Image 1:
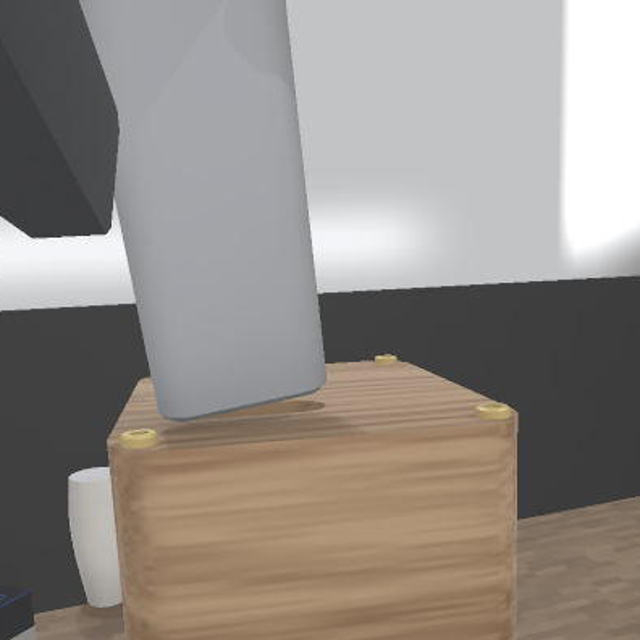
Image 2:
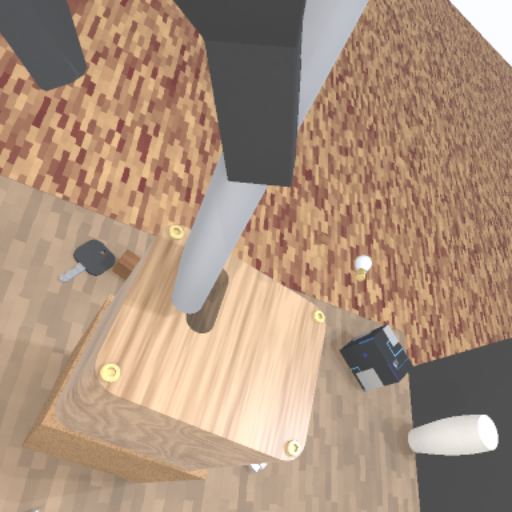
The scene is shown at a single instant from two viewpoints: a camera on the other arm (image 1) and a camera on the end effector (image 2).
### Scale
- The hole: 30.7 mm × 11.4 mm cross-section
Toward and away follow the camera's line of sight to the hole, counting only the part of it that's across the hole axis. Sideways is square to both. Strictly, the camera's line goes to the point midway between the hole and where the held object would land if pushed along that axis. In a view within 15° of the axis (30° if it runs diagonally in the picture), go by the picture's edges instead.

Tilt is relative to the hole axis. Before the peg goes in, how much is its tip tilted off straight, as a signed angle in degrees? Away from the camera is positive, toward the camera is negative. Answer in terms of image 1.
+11.0°

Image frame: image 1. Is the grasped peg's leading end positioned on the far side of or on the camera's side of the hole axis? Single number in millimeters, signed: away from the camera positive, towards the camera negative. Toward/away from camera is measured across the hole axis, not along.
-9

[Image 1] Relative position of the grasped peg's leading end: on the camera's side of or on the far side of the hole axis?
camera's side

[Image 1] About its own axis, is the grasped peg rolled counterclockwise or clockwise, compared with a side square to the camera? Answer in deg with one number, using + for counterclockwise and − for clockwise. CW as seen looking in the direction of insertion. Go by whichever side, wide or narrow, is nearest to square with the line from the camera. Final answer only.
+9.1

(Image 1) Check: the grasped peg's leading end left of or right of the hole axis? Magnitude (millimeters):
0 mm

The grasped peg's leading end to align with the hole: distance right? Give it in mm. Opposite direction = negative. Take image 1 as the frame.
0

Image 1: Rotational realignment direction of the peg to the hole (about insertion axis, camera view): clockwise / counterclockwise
clockwise

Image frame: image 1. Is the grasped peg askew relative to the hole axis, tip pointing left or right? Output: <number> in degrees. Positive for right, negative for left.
+5.0

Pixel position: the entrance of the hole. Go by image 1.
(245, 410)

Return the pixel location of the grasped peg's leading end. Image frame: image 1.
(245, 399)

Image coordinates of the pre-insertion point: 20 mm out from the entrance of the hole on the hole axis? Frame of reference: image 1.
(239, 304)

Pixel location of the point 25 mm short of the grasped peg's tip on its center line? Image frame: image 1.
(223, 259)

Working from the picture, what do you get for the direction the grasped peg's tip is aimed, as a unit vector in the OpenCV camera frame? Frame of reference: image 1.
[0.10, 0.93, 0.36]

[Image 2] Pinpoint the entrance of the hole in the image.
(208, 297)

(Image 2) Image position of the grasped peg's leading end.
(191, 280)

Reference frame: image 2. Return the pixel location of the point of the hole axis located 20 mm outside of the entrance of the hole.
(233, 275)

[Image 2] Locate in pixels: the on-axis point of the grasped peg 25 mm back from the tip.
(211, 235)

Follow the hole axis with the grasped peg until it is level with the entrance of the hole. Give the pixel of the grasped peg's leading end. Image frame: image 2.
(187, 284)

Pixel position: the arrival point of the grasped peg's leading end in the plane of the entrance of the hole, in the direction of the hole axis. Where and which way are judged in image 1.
(246, 420)

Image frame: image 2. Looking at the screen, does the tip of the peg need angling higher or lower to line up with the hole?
Higher

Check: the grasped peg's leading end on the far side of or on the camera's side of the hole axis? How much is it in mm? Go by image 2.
3 mm to the camera's side

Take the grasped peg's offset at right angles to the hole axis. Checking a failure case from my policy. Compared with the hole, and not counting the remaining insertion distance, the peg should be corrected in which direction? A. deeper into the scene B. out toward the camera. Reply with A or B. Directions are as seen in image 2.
A
